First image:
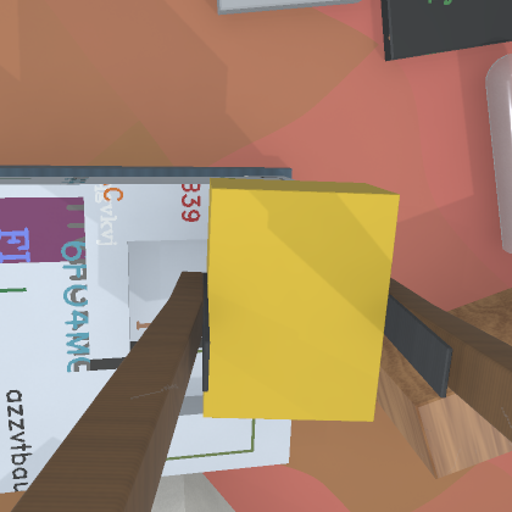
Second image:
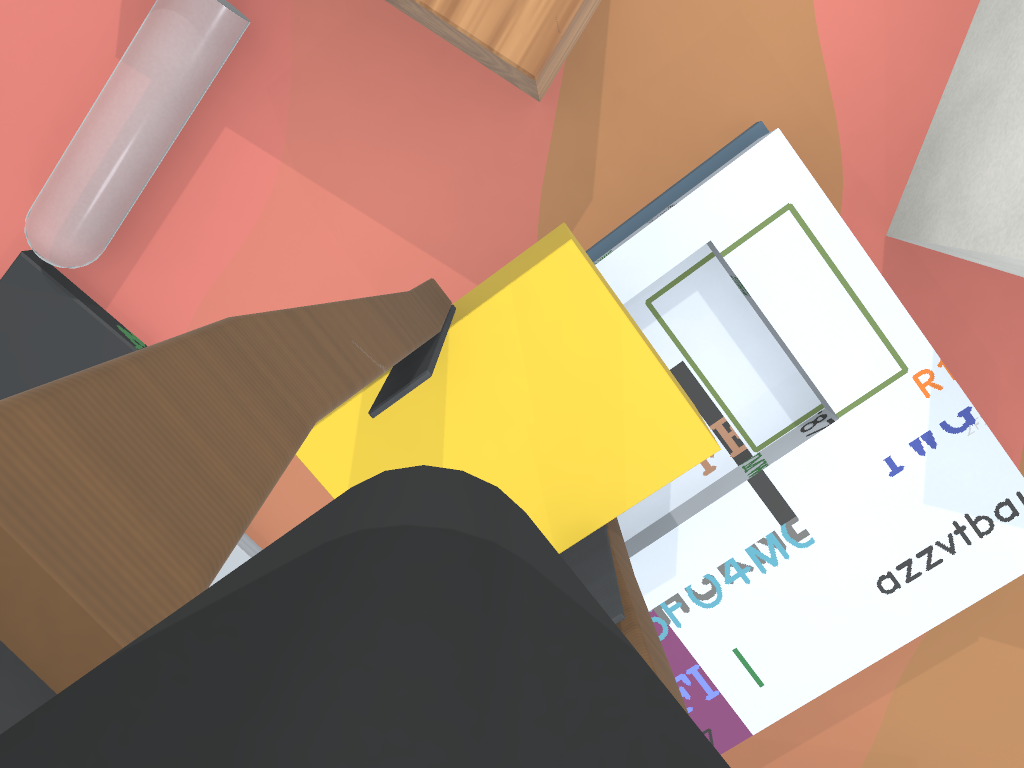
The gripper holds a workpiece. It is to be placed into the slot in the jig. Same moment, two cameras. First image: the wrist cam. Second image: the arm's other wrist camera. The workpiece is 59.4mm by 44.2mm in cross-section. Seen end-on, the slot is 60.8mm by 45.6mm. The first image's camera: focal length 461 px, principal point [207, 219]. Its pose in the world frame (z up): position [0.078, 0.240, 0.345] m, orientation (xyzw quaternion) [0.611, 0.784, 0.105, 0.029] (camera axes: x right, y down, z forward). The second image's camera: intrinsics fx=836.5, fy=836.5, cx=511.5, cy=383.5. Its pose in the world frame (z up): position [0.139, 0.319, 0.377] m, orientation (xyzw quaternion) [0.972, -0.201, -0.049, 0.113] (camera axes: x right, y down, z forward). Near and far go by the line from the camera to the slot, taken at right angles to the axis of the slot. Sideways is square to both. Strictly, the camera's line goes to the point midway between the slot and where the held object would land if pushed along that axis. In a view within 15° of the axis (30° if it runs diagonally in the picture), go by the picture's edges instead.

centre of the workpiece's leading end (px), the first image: [280, 280]
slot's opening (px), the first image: [200, 330]
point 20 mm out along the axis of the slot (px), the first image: [210, 360]
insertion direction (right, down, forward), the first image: [-0.16, -0.20, 0.97]
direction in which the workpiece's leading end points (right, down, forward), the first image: [-0.01, -0.19, 0.98]
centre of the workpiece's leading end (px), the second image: [506, 403]
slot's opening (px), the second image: [652, 416]
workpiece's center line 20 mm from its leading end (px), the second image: [504, 439]
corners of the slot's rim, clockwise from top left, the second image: [474, 413], [710, 240], [839, 418], [600, 577]
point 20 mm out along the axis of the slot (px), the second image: [660, 439]
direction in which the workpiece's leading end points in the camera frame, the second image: [0.01, -0.30, 0.95]
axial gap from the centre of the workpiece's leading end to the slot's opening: 12.8 mm
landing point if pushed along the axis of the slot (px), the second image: [512, 390]
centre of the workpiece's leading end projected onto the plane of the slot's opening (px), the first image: [268, 267]

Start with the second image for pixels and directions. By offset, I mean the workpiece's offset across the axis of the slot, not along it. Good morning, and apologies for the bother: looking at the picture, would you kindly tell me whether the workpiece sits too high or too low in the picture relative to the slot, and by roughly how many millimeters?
Too high, by 4.9 mm

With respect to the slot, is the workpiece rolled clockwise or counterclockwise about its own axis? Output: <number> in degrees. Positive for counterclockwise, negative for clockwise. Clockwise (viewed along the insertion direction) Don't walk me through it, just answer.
-1

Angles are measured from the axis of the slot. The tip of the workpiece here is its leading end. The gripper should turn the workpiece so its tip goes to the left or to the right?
So the tip goes to the right.

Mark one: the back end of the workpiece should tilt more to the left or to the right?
left

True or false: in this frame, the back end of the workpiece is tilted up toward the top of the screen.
False

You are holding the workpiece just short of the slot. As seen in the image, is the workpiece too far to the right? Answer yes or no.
No

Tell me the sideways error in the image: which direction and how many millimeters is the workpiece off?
Left, 29.7 mm
